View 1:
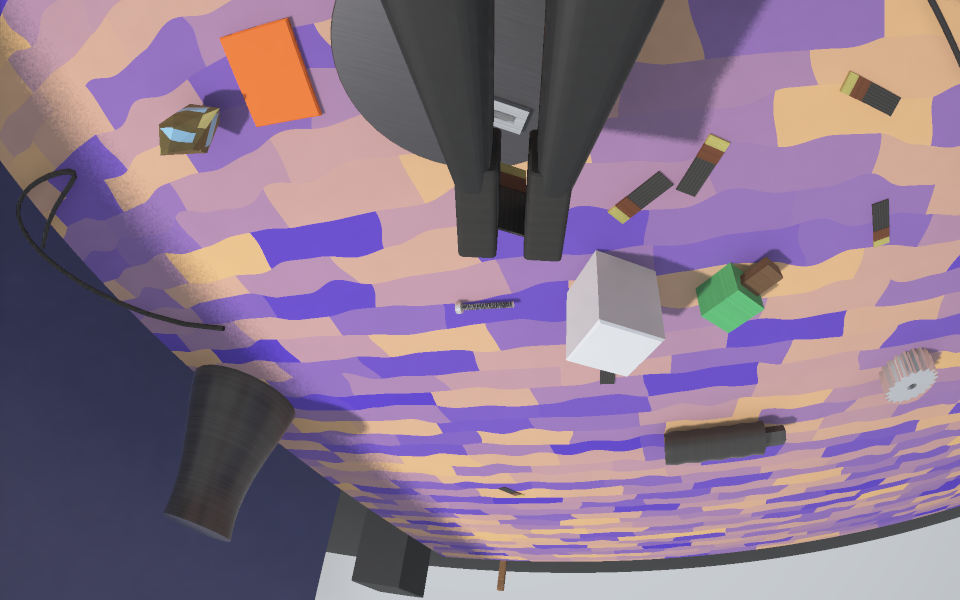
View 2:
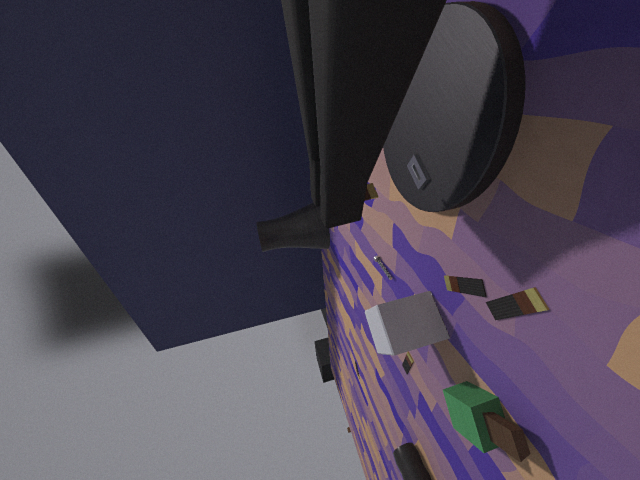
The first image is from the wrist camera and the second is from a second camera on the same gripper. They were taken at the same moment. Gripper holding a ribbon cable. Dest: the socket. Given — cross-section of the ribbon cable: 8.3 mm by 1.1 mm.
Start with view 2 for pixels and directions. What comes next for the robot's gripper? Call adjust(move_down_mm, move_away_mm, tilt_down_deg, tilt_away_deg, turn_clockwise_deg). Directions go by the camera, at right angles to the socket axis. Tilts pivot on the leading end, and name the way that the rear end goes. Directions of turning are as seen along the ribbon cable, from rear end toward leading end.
adjust(-5.4, 2.4, -3, 1, -1)
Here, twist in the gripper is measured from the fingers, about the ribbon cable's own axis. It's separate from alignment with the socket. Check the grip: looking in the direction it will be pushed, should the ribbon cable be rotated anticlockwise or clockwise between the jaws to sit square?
It should be rotated anticlockwise between the jaws.
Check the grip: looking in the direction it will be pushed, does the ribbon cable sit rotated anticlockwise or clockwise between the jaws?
It sits rotated clockwise between the jaws.
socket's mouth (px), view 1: (500, 115)
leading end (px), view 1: (511, 167)
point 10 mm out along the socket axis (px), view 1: (497, 131)
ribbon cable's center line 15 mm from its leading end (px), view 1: (509, 202)
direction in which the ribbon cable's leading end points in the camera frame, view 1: [0.07, -0.77, 0.63]
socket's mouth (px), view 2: (416, 172)
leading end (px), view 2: (375, 190)
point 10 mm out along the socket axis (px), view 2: (398, 175)
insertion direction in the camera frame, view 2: [0.96, -0.20, 0.18]
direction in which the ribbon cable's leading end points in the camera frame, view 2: [0.95, -0.25, 0.19]
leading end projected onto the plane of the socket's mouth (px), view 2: (419, 182)
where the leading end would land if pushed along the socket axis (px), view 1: (517, 123)
